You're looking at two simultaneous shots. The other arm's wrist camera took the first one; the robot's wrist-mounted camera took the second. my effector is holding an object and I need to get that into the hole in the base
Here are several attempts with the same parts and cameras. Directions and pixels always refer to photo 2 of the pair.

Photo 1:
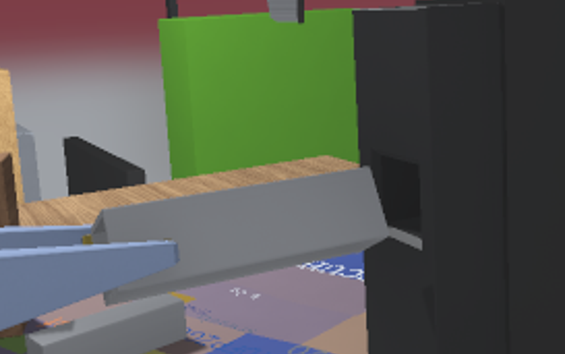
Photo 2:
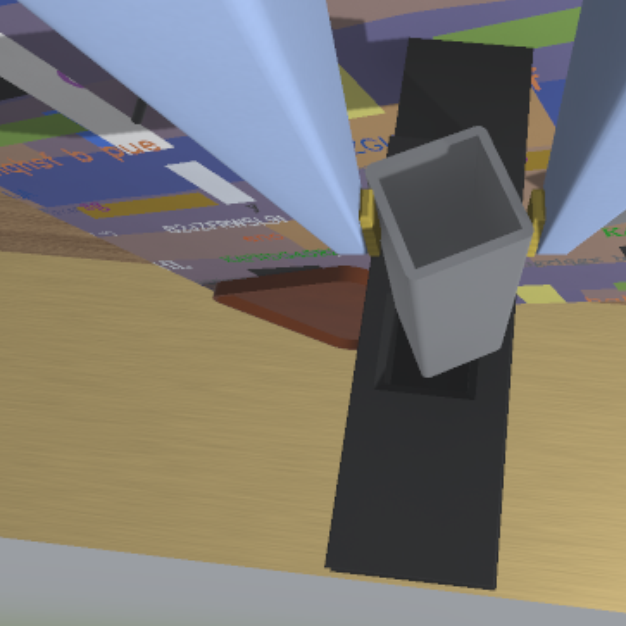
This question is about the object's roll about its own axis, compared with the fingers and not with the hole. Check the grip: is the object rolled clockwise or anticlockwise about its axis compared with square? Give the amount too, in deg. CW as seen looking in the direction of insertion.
Anticlockwise, 22 degrees
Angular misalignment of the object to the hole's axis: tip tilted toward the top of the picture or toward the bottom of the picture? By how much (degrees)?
0 degrees
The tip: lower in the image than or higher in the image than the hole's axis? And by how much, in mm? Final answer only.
Higher, 2.9 mm
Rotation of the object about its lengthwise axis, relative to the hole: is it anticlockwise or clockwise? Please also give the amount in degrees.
Anticlockwise, 28 degrees
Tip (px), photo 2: (447, 324)

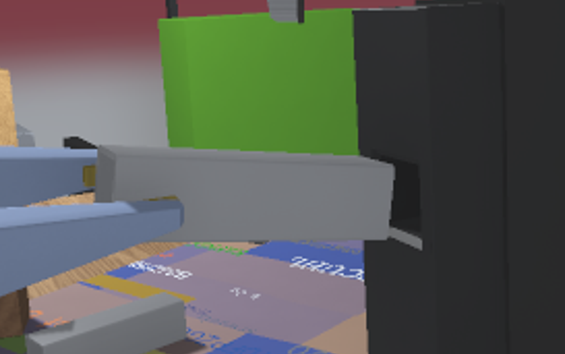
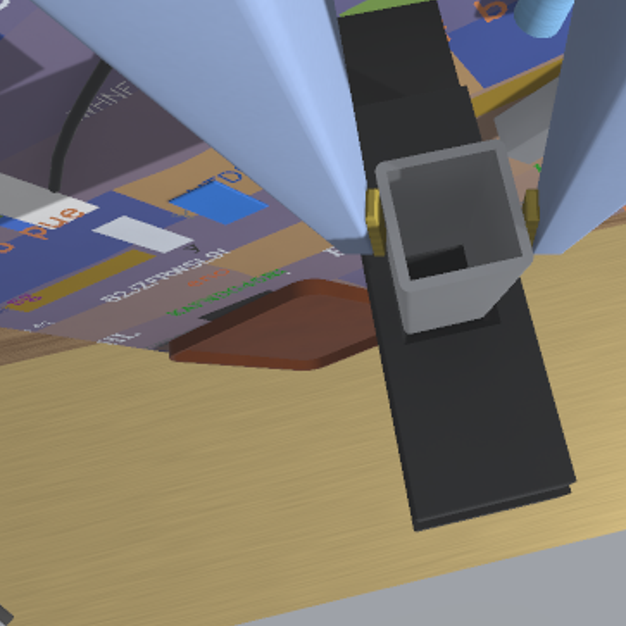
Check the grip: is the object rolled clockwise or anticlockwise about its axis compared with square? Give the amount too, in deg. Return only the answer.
Anticlockwise, 13 degrees
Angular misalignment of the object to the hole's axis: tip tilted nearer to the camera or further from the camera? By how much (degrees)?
Further, 9 degrees
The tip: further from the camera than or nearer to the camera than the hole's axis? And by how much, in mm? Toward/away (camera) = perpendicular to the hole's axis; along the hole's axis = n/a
Nearer, 2.0 mm
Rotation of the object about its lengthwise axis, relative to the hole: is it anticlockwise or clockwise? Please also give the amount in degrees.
0 degrees
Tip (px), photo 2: (436, 285)

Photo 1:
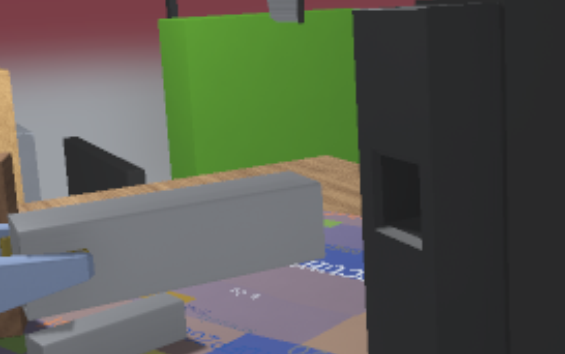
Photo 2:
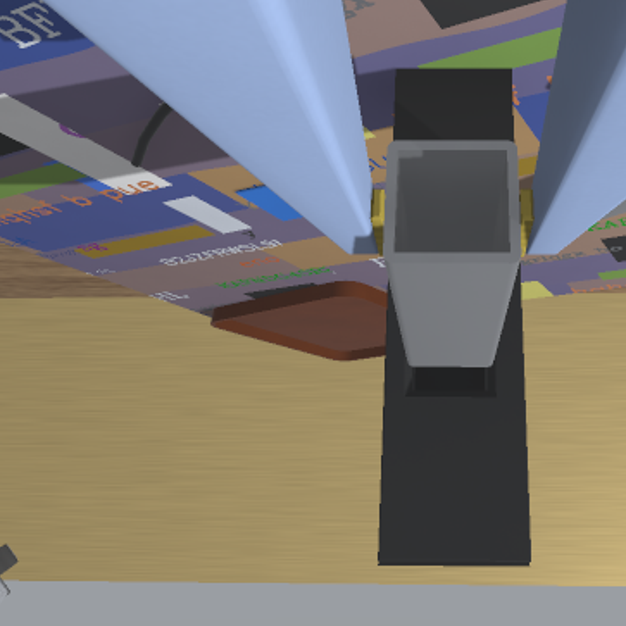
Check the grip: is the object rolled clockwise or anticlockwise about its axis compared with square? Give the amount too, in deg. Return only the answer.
0 degrees
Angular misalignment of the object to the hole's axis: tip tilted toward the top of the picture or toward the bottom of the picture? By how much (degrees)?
0 degrees
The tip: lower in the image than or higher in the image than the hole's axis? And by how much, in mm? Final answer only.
0.0 mm
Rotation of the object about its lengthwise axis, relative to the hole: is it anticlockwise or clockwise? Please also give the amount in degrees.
0 degrees
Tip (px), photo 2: (450, 324)

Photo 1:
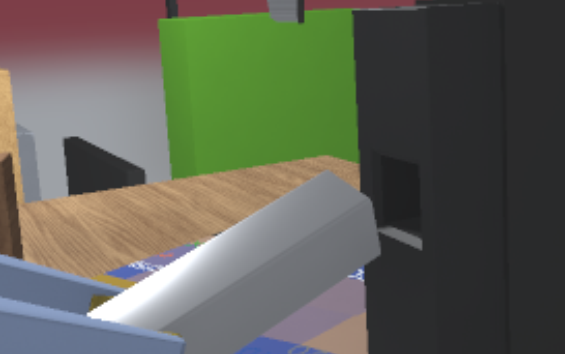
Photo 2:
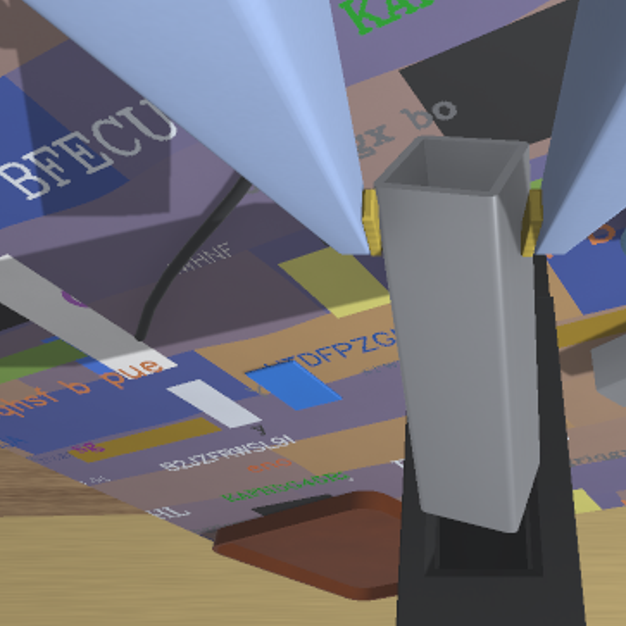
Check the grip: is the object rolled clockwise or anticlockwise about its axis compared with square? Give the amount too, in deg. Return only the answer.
Clockwise, 20 degrees
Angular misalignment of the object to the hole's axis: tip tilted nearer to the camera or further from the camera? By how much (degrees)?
Nearer, 20 degrees
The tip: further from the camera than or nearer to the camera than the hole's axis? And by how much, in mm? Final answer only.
Further, 1.9 mm
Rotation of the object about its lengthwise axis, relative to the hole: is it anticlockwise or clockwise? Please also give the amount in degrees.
Clockwise, 18 degrees
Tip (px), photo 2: (481, 482)

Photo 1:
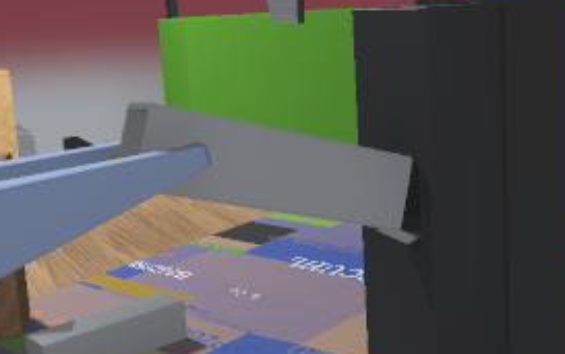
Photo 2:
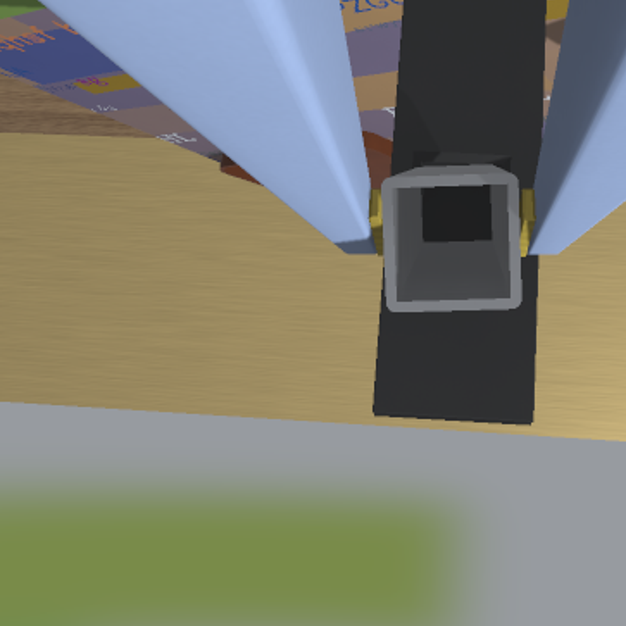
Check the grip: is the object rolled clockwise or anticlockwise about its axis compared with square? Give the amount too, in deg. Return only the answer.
Anticlockwise, 2 degrees
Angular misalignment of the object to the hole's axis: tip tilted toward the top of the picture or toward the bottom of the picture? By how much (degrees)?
Up, 18 degrees
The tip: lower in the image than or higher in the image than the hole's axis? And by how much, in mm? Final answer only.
Lower, 2.4 mm
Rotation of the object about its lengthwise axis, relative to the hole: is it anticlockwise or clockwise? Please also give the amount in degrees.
Anticlockwise, 5 degrees
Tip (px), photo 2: (456, 207)
